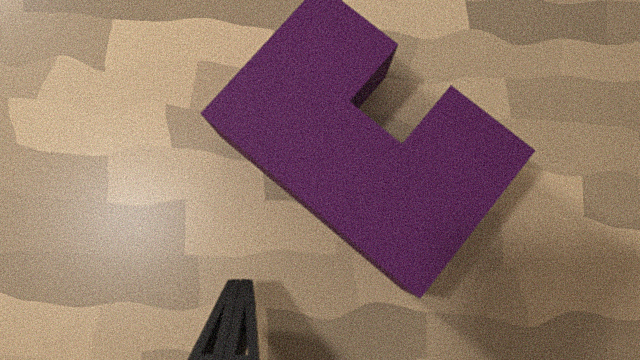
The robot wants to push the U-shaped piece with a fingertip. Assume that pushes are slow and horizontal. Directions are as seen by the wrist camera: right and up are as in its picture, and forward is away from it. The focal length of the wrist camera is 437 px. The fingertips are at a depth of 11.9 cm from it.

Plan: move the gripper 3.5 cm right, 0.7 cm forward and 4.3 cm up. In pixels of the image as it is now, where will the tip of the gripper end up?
(367, 137)

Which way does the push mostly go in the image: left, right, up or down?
up

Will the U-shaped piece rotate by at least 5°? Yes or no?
No

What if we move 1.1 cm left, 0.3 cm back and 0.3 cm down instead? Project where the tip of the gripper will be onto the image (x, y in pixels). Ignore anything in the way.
(200, 309)

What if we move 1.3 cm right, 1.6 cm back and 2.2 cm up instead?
(284, 217)

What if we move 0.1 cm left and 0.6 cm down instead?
(238, 318)
